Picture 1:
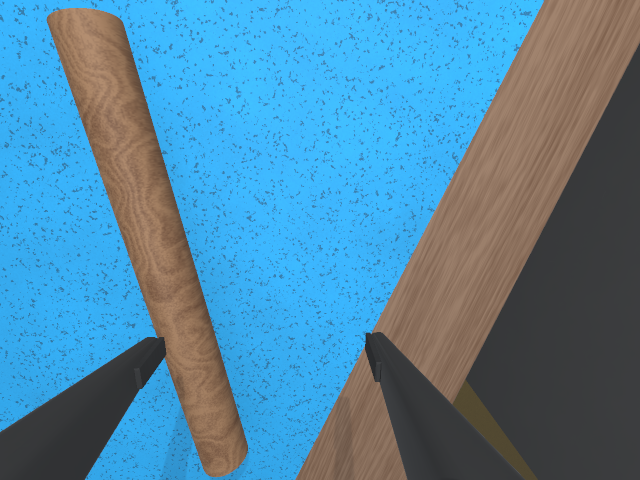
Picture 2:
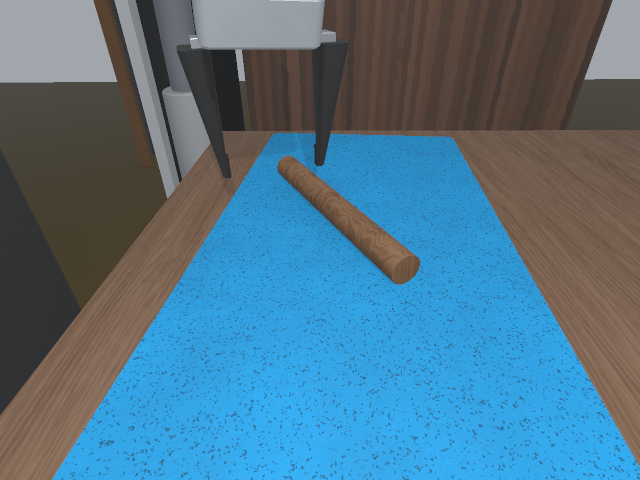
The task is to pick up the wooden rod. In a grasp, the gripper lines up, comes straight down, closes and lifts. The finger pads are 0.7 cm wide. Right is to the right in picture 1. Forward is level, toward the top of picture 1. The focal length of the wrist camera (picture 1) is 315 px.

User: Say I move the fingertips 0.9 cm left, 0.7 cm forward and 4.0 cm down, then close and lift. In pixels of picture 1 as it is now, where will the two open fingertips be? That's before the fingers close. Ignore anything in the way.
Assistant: (182, 282) and (331, 280)

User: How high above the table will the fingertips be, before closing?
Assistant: 0.7 cm

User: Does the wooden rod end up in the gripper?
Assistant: No.

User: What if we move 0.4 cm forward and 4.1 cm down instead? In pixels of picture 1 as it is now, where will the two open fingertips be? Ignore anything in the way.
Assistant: (202, 287) and (349, 285)

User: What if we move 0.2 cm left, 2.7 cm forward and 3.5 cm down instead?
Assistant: (189, 242) and (349, 241)
